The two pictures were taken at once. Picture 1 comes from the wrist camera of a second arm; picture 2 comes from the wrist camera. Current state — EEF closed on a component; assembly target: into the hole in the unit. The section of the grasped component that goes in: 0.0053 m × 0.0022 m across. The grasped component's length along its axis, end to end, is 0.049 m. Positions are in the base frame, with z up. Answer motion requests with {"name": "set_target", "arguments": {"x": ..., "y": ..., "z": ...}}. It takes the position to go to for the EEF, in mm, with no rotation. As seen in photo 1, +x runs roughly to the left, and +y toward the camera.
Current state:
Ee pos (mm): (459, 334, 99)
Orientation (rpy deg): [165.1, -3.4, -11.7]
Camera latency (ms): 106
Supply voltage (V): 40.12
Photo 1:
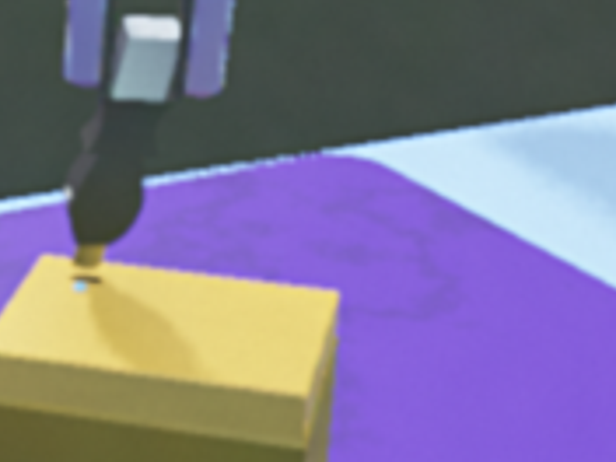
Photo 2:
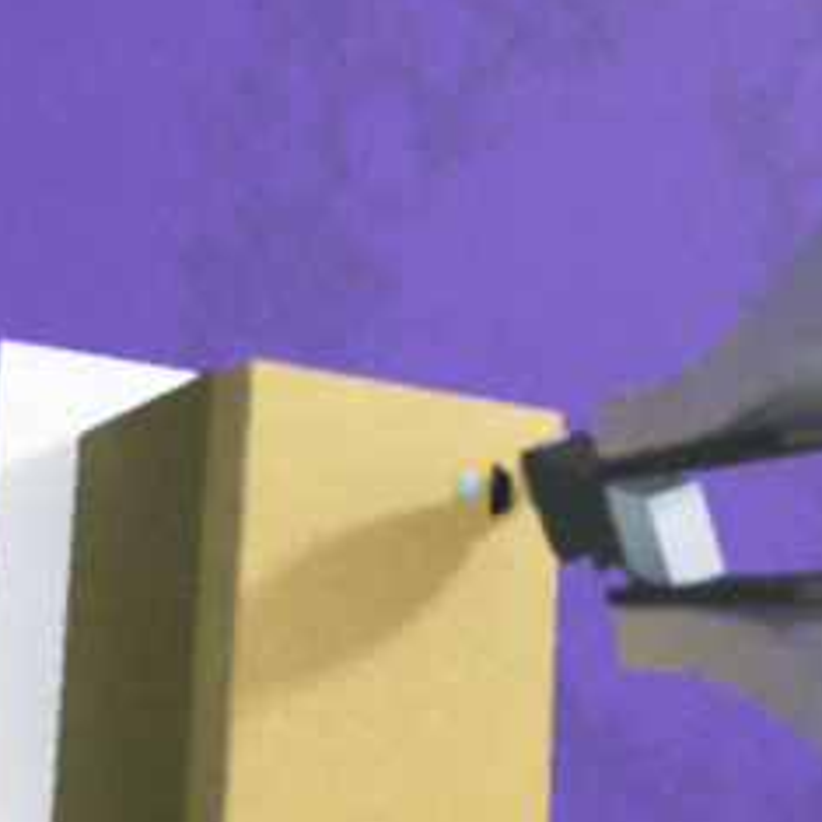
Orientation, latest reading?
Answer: [165.1, -3.4, -11.7]
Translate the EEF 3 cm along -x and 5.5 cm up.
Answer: {"name": "set_target", "arguments": {"x": 429, "y": 334, "z": 154}}
